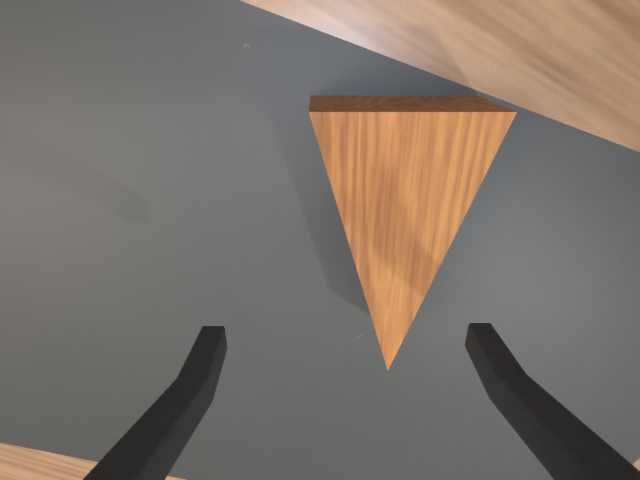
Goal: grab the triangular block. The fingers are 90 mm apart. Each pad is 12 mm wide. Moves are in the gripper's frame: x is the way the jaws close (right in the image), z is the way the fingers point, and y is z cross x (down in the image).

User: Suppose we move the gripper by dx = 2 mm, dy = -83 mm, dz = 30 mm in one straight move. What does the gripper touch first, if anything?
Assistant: The triangular block
